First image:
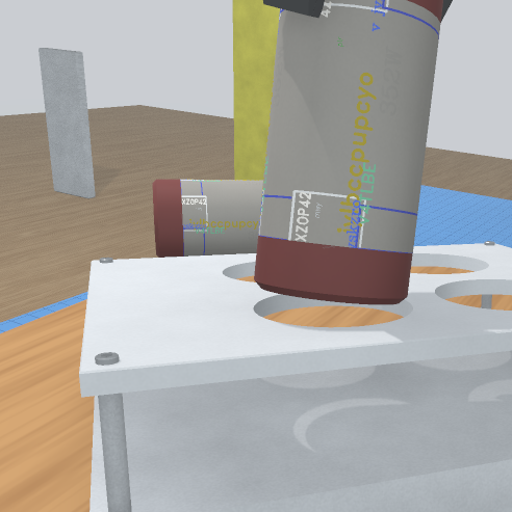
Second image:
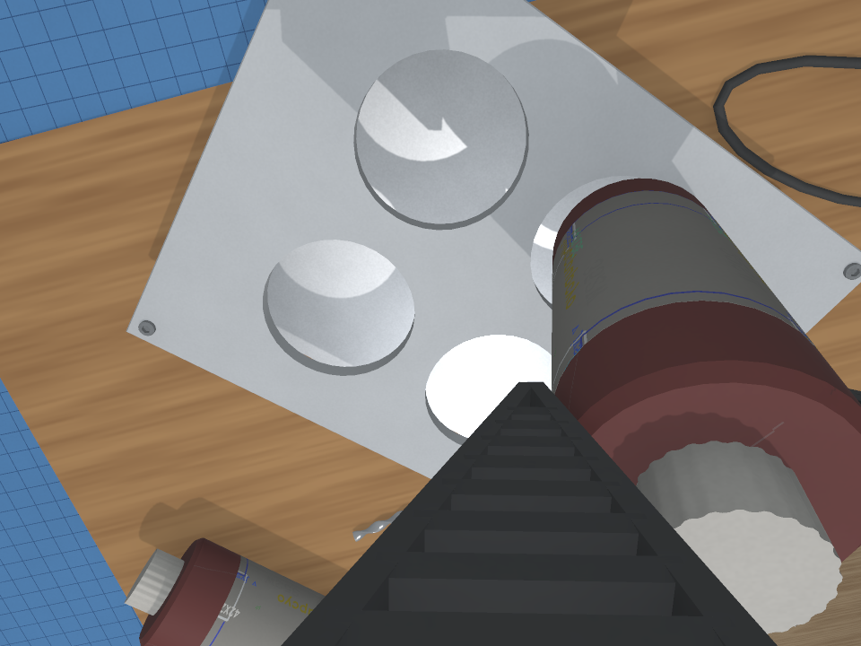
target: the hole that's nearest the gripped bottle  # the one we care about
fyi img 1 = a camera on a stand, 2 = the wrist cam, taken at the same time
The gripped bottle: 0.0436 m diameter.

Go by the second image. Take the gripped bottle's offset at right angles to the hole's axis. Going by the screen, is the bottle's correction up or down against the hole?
The correction is down on the screen.
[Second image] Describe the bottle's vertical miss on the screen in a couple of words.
Too far up
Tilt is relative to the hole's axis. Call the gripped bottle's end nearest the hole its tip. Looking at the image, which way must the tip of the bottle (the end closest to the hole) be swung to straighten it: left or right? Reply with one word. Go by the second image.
left
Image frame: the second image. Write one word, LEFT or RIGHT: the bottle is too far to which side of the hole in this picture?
RIGHT
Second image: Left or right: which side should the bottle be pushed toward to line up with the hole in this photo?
left
